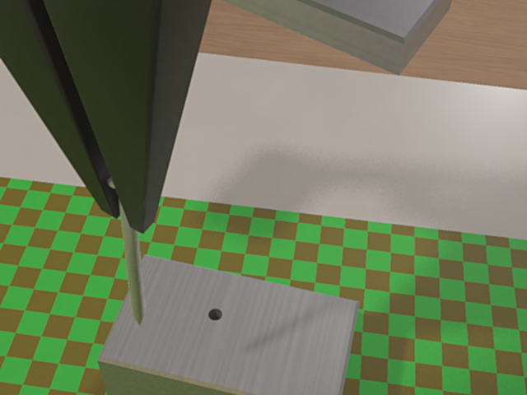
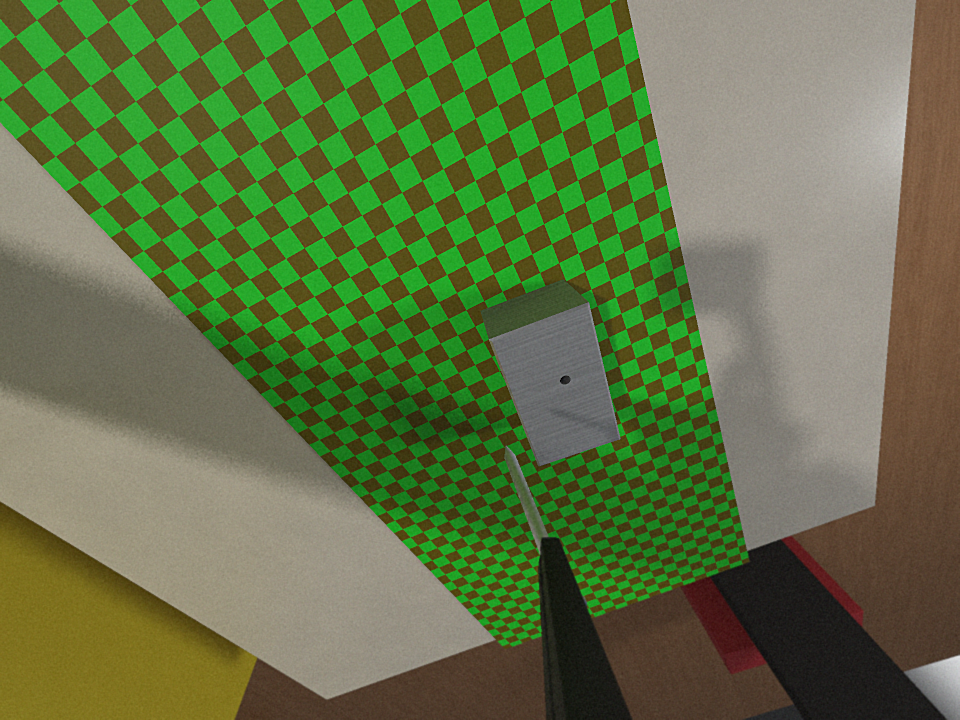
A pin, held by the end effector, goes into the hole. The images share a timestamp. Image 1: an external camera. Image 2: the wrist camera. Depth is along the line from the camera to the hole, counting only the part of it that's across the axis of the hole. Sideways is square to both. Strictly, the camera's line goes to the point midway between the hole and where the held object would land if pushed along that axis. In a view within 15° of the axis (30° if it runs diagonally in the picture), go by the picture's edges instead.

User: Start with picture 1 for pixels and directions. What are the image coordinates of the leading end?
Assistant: [140, 324]
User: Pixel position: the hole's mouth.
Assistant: [215, 314]
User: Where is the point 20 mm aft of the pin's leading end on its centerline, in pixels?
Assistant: [135, 282]
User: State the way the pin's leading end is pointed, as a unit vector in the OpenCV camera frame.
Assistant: [-0.05, 0.72, 0.69]
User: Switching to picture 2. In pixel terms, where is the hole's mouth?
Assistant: [565, 380]
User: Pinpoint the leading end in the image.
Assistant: [505, 446]
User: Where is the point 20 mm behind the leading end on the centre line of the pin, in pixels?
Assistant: [520, 484]
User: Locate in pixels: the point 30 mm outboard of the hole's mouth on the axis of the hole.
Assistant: [586, 415]
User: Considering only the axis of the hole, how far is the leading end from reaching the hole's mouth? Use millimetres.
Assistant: 44.9 mm
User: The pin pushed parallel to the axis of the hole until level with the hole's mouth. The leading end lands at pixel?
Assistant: [491, 385]
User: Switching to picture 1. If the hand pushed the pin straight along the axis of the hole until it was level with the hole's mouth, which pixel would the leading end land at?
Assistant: [153, 392]
